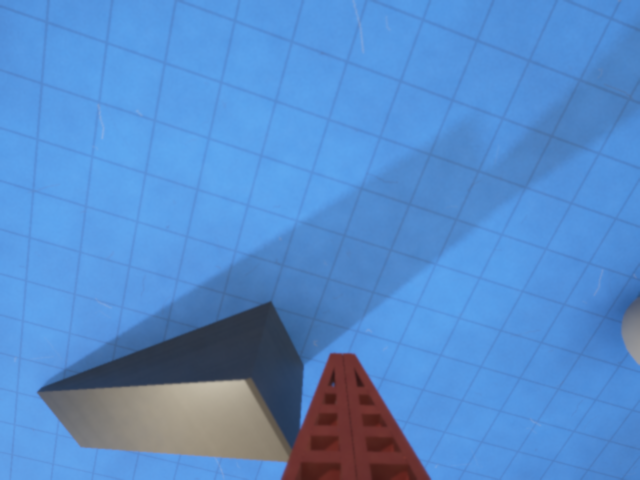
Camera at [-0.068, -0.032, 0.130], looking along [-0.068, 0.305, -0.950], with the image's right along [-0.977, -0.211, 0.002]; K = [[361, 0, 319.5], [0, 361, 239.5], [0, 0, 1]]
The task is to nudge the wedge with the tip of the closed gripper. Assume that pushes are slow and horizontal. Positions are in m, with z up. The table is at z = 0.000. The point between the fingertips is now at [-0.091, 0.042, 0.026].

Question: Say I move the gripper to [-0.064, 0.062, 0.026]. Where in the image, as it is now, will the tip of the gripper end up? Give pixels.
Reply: [252, 394]

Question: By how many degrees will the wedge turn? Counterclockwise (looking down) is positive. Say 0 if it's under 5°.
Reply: 0
